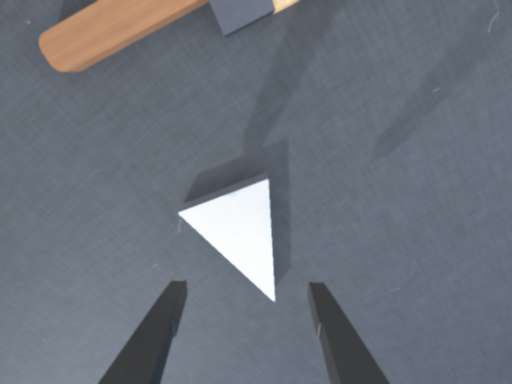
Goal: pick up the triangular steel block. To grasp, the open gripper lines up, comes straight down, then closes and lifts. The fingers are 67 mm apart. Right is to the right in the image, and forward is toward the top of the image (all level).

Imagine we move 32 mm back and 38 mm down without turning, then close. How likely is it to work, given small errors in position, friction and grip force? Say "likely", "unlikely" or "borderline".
borderline
